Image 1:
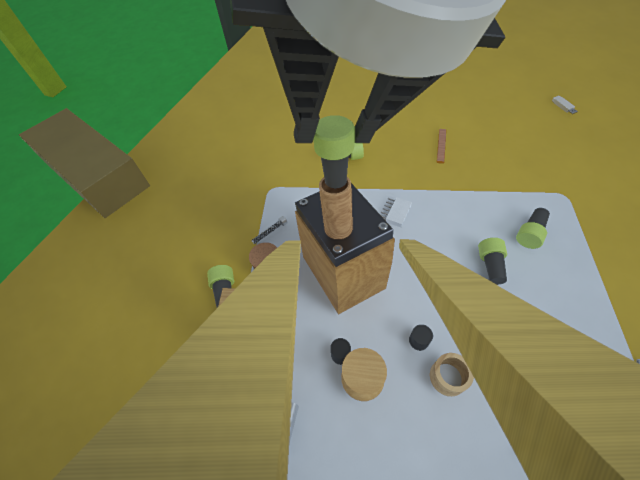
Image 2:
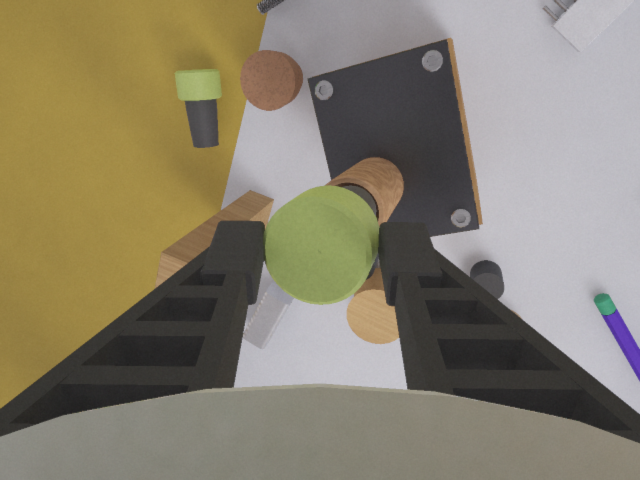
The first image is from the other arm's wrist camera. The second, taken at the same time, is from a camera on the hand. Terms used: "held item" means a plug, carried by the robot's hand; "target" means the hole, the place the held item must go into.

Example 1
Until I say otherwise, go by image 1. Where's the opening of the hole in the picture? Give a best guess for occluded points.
(334, 183)
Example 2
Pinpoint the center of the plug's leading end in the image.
(335, 180)
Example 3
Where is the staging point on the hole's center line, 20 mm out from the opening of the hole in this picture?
(332, 158)
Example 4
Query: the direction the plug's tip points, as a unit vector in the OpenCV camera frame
[0.07, 0.61, 0.79]
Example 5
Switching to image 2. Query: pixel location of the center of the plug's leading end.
(351, 210)
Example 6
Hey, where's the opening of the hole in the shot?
(348, 213)
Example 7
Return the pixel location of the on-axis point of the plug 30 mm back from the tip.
(325, 240)
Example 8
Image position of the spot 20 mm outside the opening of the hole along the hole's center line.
(330, 231)
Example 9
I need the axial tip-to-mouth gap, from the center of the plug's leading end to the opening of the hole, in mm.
1.4 mm
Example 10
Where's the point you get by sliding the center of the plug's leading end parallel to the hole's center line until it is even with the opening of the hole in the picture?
(352, 209)
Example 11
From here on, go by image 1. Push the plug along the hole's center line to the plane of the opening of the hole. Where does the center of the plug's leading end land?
(335, 182)
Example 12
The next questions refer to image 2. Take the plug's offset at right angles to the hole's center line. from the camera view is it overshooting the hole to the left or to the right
to the right
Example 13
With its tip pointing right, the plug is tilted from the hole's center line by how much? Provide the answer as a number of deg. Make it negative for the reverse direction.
-1
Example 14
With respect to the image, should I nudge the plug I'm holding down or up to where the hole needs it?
down
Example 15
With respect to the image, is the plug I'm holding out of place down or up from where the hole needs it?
up
